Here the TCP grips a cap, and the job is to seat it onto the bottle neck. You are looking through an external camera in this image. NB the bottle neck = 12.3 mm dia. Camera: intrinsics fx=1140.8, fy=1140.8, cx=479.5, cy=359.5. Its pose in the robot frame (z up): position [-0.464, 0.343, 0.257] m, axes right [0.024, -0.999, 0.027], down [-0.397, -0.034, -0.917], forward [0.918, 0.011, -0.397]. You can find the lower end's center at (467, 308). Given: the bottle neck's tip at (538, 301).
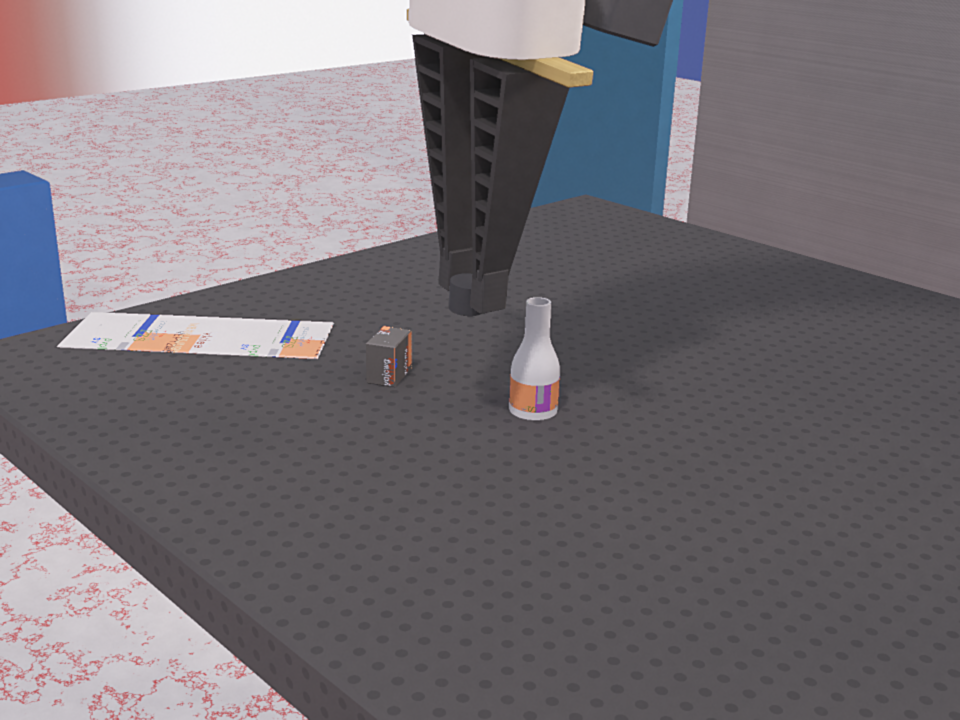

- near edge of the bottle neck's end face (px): (539, 305)
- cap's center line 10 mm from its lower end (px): (468, 289)
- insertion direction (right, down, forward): [-0.03, 0.92, 0.40]
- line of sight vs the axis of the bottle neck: 70°
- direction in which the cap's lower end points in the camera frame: [-0.08, 0.88, 0.46]
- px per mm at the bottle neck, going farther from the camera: 0.7
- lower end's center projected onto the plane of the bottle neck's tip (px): (466, 317)
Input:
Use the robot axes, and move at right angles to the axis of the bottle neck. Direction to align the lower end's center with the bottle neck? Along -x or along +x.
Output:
+x
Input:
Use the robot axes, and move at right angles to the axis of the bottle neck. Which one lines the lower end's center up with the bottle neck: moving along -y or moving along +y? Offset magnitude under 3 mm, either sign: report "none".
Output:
-y
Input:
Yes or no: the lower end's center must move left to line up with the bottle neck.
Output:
no
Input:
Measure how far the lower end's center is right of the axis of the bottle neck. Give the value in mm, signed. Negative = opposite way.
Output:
-34.7
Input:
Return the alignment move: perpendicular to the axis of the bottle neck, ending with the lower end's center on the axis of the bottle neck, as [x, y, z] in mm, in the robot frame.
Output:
[25.1, -34.9, 0.0]
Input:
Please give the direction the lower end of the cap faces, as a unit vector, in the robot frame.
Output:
[0.07, 0.05, -1.00]
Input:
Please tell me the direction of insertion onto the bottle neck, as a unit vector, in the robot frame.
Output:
[0.00, 0.00, -1.00]
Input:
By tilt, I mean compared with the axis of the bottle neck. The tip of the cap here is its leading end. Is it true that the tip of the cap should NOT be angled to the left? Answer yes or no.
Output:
yes
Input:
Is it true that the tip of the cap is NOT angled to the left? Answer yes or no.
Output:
no
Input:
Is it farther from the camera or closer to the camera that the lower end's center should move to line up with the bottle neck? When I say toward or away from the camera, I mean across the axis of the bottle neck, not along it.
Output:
farther
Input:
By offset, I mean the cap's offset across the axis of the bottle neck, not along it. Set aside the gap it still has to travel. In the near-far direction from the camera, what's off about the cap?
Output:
It's too near the camera.
